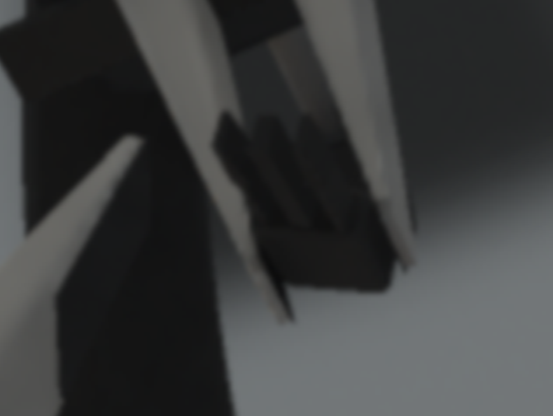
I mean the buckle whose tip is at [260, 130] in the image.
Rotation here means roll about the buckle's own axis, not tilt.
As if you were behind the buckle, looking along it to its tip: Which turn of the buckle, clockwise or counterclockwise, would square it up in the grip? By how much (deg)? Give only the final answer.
Clockwise, 31 deg
